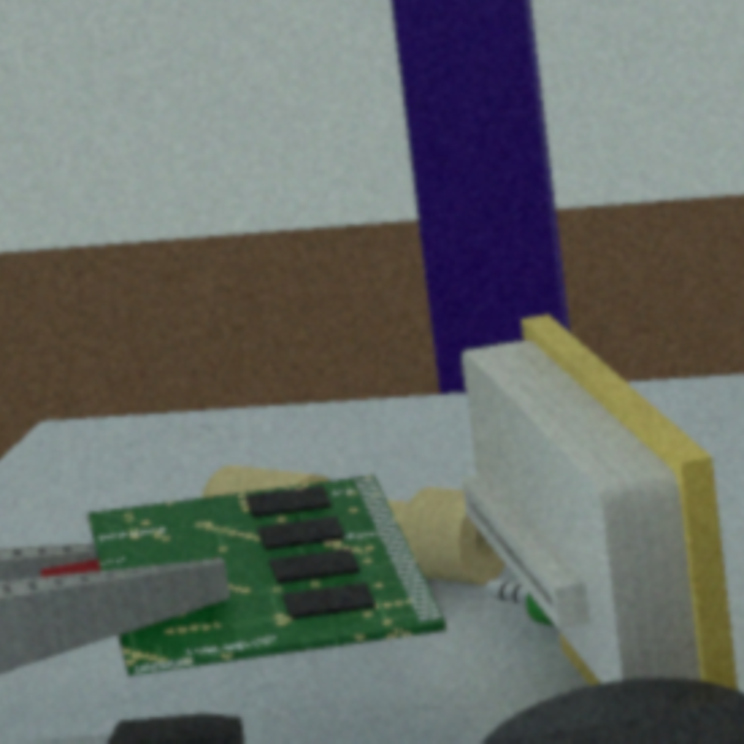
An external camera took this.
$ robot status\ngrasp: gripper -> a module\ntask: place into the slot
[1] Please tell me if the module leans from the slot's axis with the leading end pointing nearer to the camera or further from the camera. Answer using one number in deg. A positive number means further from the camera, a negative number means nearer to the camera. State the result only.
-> 0.0
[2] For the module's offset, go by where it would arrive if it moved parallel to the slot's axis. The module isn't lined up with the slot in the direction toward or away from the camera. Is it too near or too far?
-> Too far
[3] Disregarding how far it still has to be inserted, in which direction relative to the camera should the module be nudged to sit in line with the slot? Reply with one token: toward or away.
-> toward
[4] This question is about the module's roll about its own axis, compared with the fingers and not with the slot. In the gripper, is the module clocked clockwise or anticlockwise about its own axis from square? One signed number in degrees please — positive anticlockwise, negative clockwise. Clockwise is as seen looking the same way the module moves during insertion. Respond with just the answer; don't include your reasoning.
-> -16.3
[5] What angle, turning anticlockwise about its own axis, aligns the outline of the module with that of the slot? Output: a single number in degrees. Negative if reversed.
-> 7.3
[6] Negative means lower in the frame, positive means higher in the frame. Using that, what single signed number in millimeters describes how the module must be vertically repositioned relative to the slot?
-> -3.0 mm
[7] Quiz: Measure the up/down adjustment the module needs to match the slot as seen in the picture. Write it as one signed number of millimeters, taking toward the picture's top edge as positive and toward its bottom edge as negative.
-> -3.0 mm
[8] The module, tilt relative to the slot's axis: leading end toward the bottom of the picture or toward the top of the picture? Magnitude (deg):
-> down, 2.6 deg
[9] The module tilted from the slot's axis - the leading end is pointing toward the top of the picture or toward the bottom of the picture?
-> down
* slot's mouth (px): [507, 548]
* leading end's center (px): [409, 548]
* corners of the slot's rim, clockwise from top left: [467, 494], [551, 596], [552, 609], [468, 505]
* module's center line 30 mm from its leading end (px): [234, 572]
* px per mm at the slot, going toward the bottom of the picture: 6.1
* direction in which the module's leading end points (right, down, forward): [0.98, -0.11, 0.19]
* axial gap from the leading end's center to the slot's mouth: 14.6 mm
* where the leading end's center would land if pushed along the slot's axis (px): [492, 533]
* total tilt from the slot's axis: 2.6 deg
